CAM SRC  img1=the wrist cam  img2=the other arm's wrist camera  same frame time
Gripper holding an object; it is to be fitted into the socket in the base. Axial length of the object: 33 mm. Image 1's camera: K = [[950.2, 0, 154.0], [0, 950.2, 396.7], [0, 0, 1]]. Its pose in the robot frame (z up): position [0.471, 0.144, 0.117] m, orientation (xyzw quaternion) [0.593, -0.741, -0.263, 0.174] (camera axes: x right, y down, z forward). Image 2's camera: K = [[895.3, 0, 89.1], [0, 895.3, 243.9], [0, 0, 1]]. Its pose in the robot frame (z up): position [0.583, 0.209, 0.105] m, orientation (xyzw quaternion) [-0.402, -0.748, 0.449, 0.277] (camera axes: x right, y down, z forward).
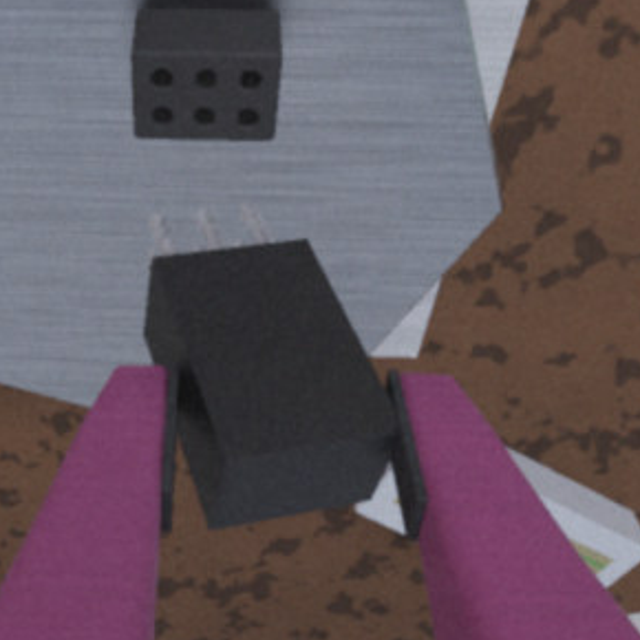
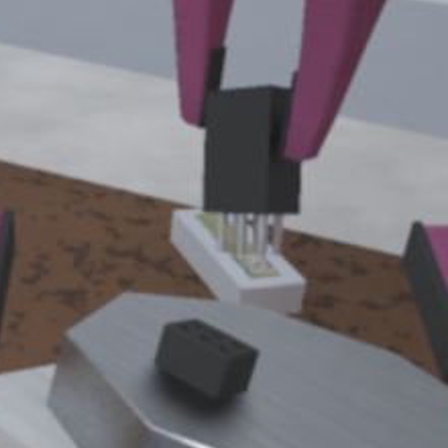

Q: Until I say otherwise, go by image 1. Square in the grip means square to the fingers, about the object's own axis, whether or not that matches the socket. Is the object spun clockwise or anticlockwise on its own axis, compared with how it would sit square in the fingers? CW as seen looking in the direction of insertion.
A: Clockwise
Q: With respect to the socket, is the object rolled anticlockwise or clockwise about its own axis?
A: Clockwise
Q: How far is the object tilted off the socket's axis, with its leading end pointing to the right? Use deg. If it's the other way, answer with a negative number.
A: -18
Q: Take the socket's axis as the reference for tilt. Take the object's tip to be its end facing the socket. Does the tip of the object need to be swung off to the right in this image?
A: Yes.
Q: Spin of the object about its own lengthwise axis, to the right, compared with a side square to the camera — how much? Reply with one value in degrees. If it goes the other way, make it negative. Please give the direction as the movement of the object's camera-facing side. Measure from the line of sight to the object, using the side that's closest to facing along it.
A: 24
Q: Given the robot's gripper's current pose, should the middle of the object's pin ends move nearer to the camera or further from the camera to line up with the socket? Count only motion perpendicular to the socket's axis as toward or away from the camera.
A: Nearer
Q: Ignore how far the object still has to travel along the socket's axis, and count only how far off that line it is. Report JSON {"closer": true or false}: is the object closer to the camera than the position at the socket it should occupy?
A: {"closer": false}
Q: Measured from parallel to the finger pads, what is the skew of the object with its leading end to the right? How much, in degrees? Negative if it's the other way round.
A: -18
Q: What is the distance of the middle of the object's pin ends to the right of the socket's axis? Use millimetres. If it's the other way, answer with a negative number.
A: -0.1
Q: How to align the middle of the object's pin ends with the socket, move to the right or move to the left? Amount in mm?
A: 0.1 mm right
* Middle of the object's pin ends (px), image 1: [200, 233]
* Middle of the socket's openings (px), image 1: [205, 99]
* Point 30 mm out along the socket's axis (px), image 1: [199, 284]
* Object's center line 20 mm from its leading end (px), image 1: [258, 372]
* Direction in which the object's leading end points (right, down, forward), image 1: [-0.25, -0.77, 0.59]
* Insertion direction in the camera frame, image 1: [0.05, -0.79, 0.61]
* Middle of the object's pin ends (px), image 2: [249, 253]
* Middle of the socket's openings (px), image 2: [212, 336]
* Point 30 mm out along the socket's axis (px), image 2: [254, 198]
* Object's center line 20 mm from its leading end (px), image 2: [252, 155]
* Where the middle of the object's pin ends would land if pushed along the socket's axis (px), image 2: [224, 334]
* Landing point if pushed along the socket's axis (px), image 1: [203, 130]
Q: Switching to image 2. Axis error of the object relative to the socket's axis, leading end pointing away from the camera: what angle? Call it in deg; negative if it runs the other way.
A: -9
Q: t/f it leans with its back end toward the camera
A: false
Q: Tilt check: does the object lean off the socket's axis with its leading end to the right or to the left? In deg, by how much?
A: 15° right
